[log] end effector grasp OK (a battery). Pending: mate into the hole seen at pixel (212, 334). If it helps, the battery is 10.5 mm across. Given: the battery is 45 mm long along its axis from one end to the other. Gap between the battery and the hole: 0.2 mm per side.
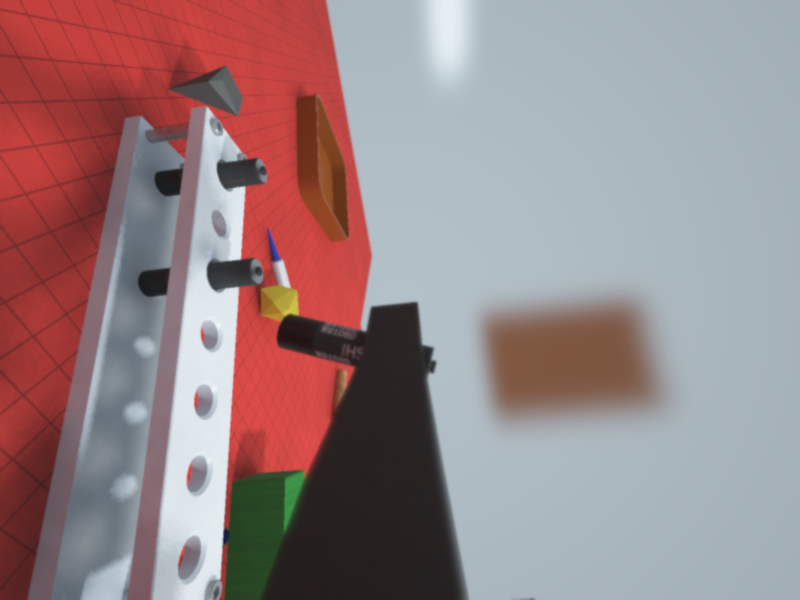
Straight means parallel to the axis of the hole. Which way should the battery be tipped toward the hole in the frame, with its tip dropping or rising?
dropping

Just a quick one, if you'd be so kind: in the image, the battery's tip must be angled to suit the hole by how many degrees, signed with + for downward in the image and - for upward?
+18°

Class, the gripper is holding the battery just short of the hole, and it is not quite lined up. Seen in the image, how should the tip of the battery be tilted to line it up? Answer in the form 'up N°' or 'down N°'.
down 18°

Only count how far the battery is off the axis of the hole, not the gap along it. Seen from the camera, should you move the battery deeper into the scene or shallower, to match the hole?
Deeper

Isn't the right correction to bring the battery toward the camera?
No

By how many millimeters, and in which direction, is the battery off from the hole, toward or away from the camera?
22 mm toward the camera

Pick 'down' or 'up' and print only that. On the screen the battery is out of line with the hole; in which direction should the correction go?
up

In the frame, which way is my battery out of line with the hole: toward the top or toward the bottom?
bottom

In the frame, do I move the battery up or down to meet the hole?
up

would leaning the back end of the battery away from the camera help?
yes

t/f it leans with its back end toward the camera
true
